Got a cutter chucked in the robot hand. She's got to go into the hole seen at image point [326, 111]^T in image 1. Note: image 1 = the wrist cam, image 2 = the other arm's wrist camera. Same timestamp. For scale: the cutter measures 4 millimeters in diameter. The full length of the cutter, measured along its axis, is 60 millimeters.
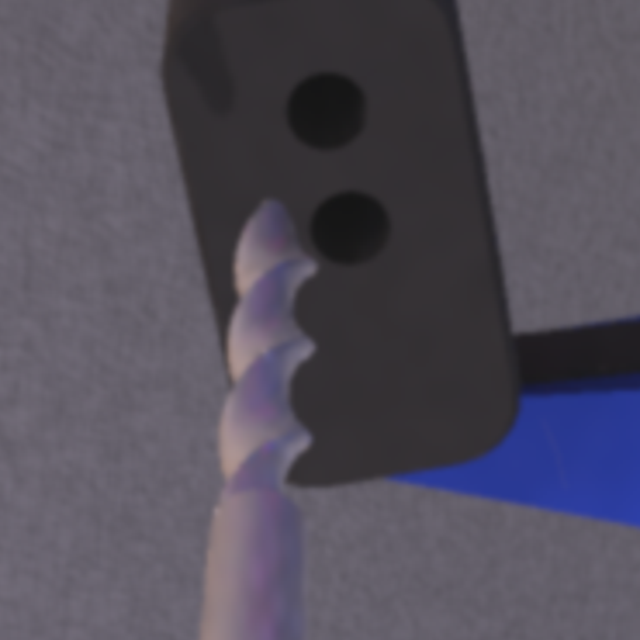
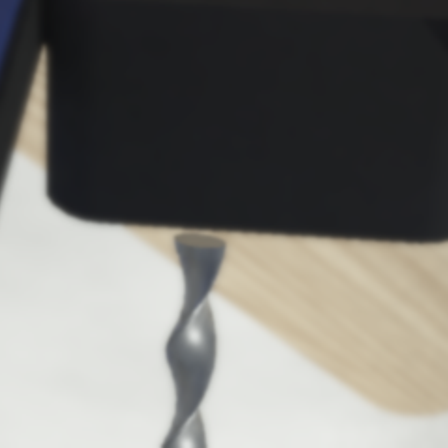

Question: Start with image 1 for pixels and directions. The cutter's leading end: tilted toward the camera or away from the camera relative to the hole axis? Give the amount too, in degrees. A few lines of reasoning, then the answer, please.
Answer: Leading end at x=278, y=235
30 mm back along its center line: x=261, y=498
If it were straight, that would be at x=273, y=519
The difference has a component of 21.5 px toward the camera
At about 21.19 px/mm, that's 21.5 / 21.19 = 1.0 mm
Its back end leans asin(1.0 / 30) = 2° that way, so its leading end points away from the camera
So: away, 2°

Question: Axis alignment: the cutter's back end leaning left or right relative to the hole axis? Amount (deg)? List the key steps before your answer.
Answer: Leading end at x=278, y=235
30 mm back along its center line: x=261, y=498
If it were straight, that would be at x=273, y=519
The difference has a component of 11.9 px left
At about 24.13 px/mm, that's 11.9 / 24.13 = 0.5 mm
Its back end leans asin(0.5 / 30) = 1° that way, so its leading end points right
So: left, 1°

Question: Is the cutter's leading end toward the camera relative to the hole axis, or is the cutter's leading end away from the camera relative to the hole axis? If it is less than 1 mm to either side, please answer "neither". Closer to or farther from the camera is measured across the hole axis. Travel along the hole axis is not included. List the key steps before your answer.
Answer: Image 1: leading end at x=278, y=235, hole at x=326, y=111
Image 2: leading end at x=199, y=239, hole at x=152, y=172
Let g be the gap along the axis, d the offset away from image 1's camera, and s the offset to the right in image 1
s ≈ -2.5 mm
In image 1 it looks 6.1 mm out along the axis: 0.35 g + 0.94 d + 0.02 s = 6.1
In image 2 it looks 4.7 mm out along the axis: 0.86 g - 0.05 d + 0.51 s = 4.7
Solving: g = 7.2 mm, d = 3.9 mm
So: away

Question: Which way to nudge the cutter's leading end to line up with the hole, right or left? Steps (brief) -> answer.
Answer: Leading end at x=278, y=235, hole at x=326, y=111
Gap along the axis ≈ 7.2 mm
Pushed straight in, it lands at x=279, y=181
Its miss has a component of 48.2 px left
Scale that way ≈ 19.15 px/mm
Offset = 48.2 / 19.15 = 2.5 mm
So: right

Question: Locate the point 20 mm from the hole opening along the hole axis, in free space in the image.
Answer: x=330, y=266

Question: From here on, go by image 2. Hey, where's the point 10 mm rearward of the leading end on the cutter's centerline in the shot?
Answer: x=190, y=354

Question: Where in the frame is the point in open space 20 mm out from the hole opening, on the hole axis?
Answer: x=145, y=411

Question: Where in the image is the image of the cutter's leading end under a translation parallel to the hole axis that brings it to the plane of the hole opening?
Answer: x=203, y=151
